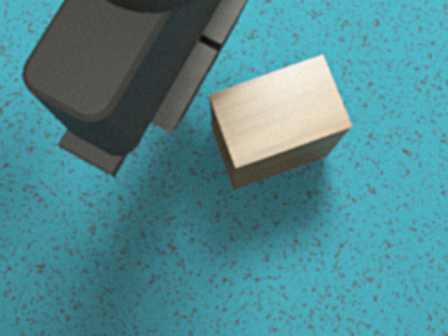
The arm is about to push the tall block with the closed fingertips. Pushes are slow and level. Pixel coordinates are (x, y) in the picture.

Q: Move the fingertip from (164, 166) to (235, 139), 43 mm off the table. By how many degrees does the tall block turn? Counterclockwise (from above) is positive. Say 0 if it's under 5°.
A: 0
